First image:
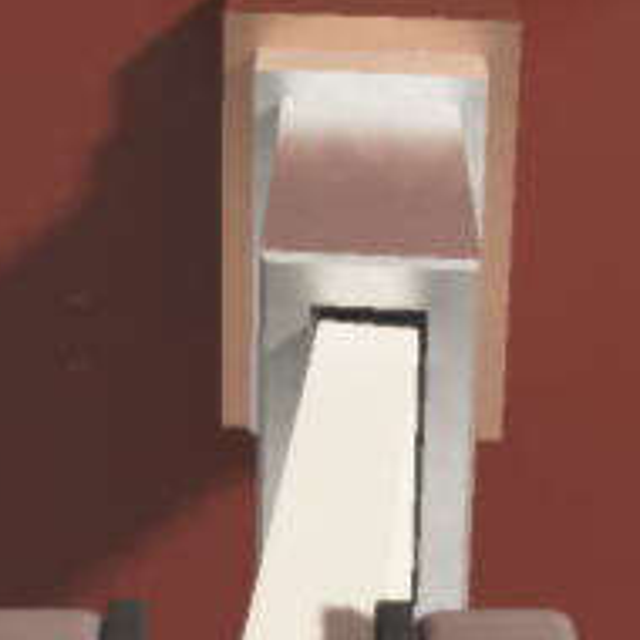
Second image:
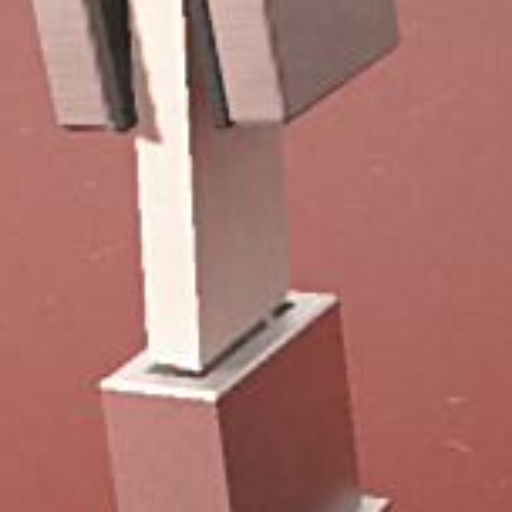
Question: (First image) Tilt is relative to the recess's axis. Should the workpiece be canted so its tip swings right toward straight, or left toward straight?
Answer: Left

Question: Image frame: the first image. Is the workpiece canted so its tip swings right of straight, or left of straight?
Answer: Right

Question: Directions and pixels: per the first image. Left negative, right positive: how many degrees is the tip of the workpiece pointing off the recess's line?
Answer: 5.3°
